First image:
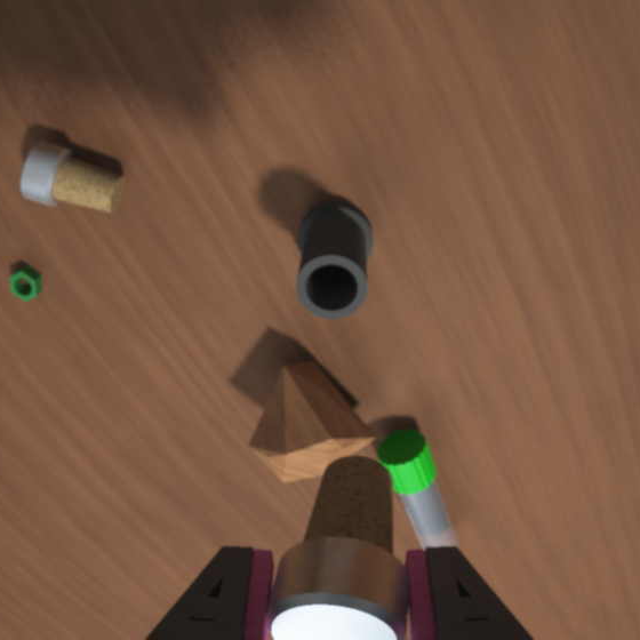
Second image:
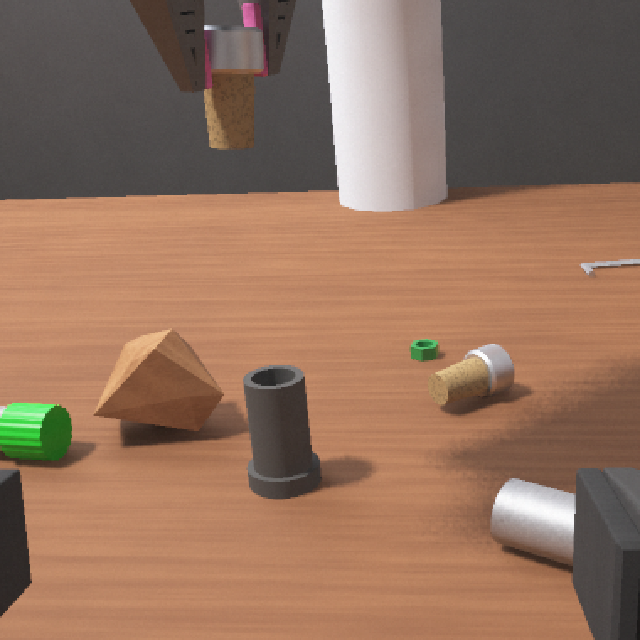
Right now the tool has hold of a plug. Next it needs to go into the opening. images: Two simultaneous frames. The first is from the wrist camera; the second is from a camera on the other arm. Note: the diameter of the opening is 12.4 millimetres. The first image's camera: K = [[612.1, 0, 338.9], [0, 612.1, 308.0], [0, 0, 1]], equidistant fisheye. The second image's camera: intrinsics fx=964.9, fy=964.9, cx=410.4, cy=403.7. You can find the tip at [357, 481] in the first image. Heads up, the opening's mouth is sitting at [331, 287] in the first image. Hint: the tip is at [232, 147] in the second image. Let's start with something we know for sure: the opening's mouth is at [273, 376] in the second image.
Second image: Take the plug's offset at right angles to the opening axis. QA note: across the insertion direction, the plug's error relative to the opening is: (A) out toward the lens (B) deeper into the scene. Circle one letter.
A
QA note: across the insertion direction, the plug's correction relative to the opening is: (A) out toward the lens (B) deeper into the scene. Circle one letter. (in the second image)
B
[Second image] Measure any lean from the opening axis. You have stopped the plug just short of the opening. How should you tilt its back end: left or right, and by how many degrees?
Left, 4°
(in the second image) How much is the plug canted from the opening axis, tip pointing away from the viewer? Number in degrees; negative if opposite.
-4
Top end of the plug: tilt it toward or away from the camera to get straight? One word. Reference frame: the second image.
toward
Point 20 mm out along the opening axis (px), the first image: [328, 332]
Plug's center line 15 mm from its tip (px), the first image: [346, 560]
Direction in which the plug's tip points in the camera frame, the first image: [0.12, -0.48, 0.87]
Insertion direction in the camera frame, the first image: [0.02, -0.49, 0.87]
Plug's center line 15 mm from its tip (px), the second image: [228, 82]
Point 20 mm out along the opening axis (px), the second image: [265, 308]
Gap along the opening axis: 63 mm
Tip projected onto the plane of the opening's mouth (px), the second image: [260, 385]
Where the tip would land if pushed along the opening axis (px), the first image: [357, 286]
